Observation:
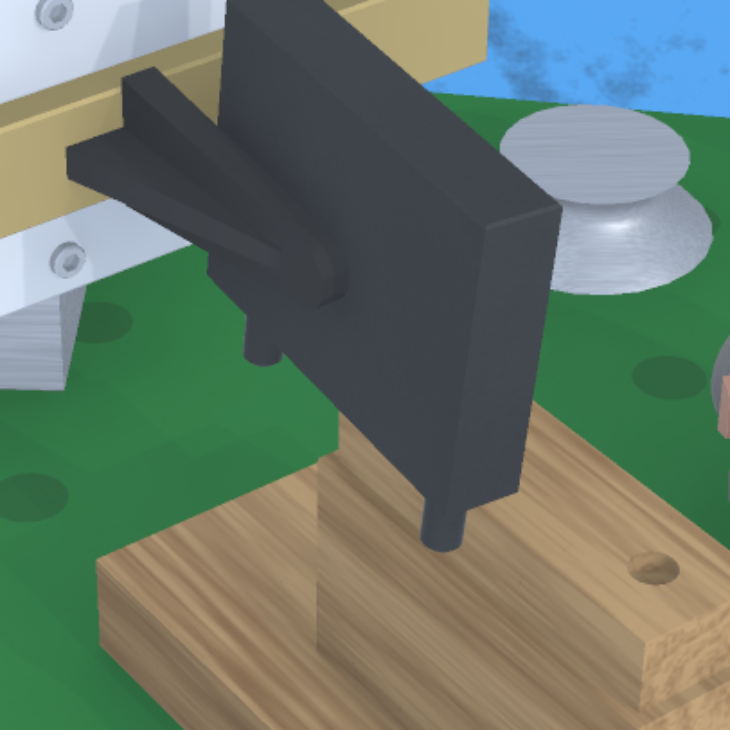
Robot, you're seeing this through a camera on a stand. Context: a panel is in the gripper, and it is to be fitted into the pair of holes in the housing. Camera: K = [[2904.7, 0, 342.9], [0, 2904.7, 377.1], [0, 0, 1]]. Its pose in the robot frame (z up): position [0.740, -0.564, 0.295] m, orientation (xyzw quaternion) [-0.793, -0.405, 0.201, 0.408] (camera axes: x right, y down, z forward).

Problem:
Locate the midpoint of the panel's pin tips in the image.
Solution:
(348, 446)
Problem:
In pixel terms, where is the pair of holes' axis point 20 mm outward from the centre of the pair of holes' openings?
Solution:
(553, 356)
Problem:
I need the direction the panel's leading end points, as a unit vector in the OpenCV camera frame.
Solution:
[-0.09, 0.79, 0.60]
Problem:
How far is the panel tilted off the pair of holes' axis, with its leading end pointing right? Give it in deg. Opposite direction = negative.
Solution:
-4
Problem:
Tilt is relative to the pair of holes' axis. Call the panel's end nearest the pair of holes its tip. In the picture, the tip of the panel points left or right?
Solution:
left
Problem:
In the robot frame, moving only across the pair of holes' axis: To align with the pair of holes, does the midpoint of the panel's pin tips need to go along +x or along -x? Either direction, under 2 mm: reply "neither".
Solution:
+x
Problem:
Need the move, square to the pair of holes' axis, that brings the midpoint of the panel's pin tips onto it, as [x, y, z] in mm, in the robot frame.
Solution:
[17.0, 18.9, 0.0]
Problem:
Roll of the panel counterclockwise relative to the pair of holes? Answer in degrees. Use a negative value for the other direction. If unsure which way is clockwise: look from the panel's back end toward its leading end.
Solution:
-3
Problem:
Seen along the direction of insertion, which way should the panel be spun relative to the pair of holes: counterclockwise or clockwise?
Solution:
It should be spun counterclockwise.
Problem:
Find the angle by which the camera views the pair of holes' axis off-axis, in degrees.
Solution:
52°
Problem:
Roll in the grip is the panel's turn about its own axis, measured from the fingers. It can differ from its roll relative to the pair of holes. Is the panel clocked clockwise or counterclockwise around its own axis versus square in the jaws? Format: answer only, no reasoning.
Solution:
clockwise
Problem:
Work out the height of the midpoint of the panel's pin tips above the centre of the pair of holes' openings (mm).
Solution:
3.7 mm
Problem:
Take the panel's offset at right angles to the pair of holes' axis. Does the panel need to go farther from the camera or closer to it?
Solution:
Closer to the camera, by 1.1 mm.
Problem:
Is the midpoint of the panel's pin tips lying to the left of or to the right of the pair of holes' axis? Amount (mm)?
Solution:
left, 25.4 mm
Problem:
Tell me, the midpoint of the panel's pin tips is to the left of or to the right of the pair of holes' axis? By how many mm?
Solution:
left, 25.4 mm
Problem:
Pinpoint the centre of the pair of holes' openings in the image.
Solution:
(545, 482)
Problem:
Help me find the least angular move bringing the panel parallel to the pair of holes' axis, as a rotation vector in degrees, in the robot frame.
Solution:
[3, -4, 0]
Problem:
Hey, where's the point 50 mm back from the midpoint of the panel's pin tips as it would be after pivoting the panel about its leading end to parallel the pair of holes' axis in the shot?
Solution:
(353, 110)
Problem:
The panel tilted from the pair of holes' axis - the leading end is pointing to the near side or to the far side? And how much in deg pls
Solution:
far side, 1°
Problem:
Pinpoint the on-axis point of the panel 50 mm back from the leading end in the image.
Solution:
(385, 116)
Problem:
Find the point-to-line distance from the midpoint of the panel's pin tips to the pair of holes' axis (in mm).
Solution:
25.4 mm
